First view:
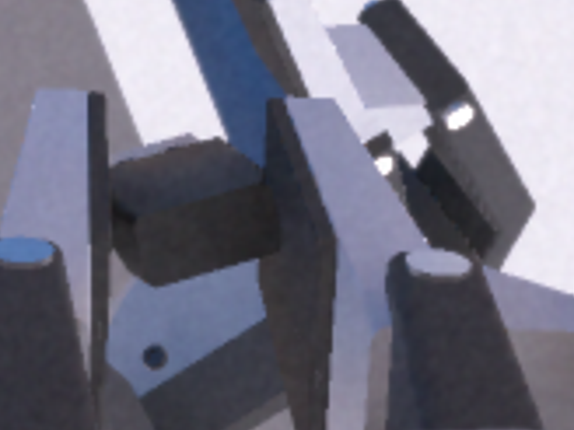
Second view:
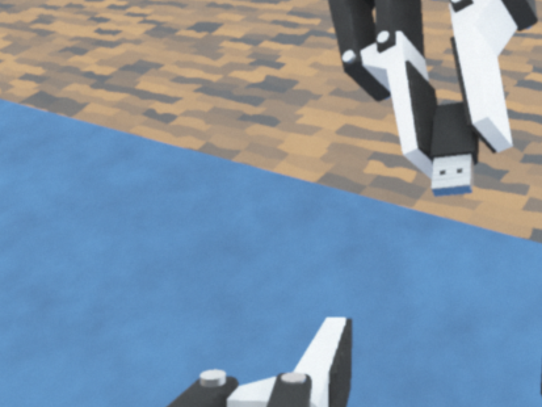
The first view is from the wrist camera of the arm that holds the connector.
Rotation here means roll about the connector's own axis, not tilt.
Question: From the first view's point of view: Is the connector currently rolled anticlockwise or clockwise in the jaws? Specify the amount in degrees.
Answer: anticlockwise, 16°
